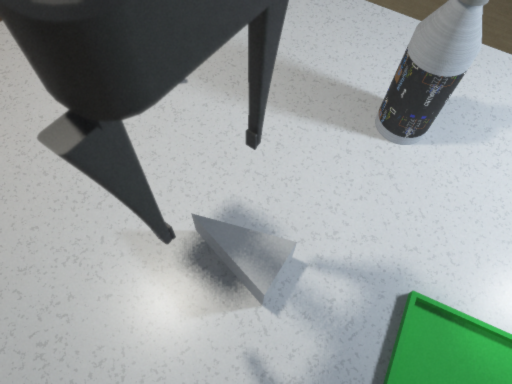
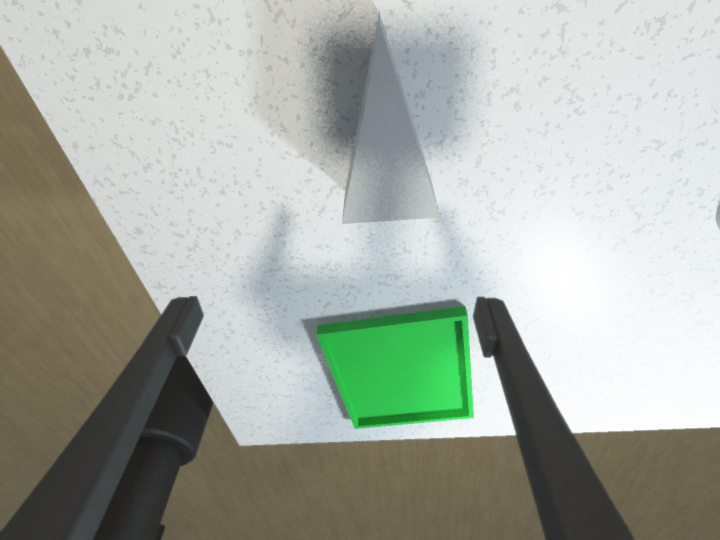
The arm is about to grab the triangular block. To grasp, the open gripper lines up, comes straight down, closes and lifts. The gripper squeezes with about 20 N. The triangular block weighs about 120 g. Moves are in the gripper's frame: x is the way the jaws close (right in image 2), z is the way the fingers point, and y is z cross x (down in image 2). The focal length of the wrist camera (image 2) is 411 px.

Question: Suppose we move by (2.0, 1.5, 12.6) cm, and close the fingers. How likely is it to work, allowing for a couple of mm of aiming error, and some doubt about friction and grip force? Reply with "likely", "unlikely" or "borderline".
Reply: borderline

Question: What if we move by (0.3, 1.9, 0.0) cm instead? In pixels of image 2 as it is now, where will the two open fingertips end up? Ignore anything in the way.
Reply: (225, 347) and (473, 349)

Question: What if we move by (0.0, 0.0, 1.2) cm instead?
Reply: (212, 279) and (467, 280)
